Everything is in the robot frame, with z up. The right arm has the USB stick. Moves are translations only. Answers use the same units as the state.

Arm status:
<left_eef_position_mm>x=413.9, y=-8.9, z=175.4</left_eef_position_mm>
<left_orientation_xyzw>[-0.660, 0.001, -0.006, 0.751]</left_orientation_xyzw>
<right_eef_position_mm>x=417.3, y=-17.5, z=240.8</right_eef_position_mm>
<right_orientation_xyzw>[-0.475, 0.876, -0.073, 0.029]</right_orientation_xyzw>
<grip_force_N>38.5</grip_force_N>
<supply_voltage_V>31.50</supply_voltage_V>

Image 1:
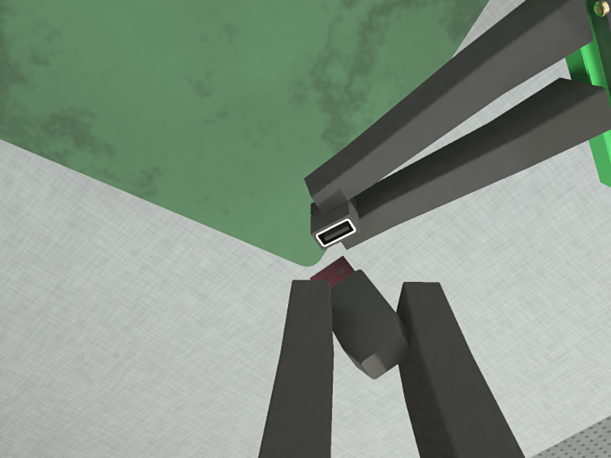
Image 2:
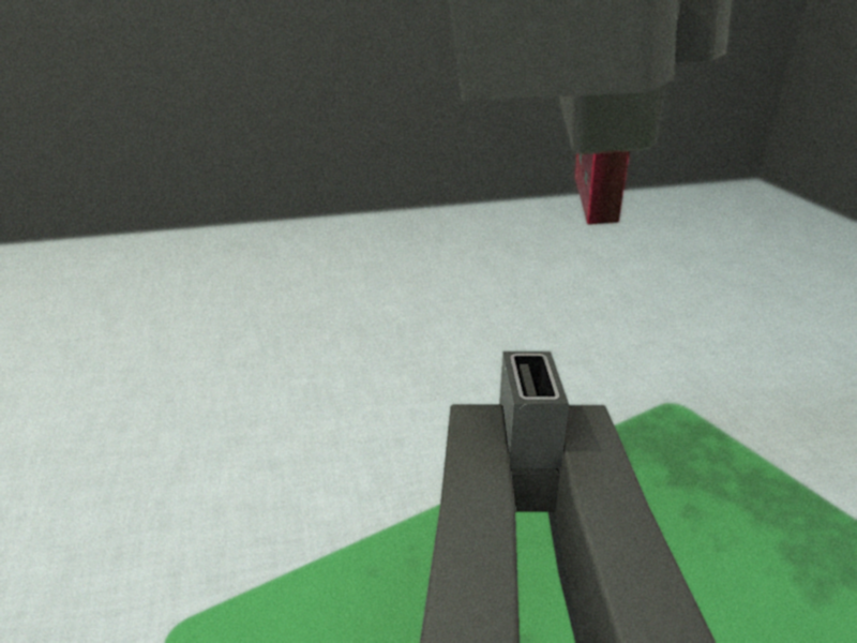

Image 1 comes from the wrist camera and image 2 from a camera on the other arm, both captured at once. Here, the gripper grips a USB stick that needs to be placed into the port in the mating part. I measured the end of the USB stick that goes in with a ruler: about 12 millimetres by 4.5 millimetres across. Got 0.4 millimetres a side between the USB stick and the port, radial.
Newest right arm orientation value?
[-0.475, 0.876, -0.073, 0.029]
